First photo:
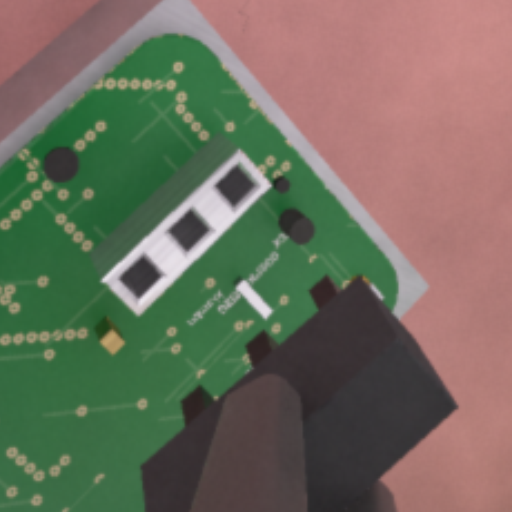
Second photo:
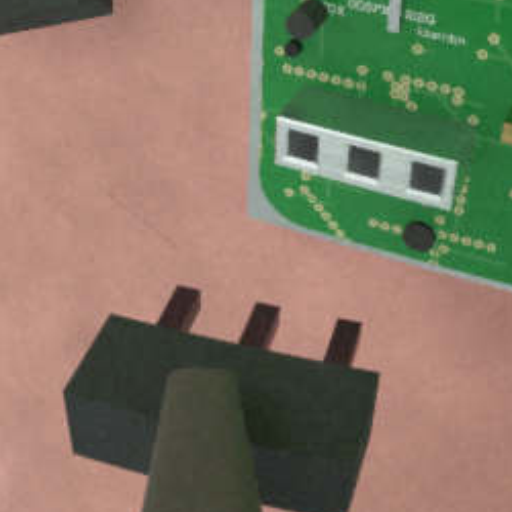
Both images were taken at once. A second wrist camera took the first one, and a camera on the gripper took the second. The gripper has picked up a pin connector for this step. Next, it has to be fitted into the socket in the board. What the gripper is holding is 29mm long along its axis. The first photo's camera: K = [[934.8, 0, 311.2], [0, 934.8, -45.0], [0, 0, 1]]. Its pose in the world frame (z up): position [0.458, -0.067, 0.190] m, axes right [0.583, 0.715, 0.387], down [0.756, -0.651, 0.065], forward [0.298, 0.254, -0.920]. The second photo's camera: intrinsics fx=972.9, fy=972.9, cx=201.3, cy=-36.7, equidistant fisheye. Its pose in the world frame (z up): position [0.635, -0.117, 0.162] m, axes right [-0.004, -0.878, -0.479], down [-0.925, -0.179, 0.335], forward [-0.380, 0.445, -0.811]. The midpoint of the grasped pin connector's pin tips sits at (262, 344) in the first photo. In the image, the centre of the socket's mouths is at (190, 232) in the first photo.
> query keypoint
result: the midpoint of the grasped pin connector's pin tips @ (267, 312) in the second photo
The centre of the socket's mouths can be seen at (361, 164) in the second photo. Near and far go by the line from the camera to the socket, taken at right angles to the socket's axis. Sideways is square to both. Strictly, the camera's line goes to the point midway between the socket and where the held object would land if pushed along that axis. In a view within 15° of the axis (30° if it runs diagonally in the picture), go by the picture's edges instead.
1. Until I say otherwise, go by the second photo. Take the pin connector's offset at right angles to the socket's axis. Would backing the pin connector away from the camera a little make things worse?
No

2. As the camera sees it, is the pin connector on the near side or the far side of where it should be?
the near side

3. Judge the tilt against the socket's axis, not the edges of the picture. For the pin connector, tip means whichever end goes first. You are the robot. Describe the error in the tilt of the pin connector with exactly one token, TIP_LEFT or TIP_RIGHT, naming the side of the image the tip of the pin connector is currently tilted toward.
TIP_LEFT
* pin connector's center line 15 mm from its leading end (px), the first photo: (284, 408)
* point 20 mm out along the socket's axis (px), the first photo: (221, 272)
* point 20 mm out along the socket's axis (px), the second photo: (318, 225)
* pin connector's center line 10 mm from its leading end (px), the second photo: (247, 360)
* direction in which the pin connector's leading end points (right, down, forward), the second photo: [0.33, -0.39, 0.86]
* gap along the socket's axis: 43.4 mm
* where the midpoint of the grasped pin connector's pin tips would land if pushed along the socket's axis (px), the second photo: (372, 164)
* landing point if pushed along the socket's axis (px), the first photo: (184, 241)

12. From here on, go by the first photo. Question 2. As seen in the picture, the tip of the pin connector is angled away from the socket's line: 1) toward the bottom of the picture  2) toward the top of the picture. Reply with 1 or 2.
2

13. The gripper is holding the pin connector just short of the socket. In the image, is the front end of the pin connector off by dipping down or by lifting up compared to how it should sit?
up

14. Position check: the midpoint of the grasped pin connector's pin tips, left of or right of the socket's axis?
left

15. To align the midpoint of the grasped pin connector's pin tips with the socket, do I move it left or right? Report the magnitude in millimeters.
1.1 mm right
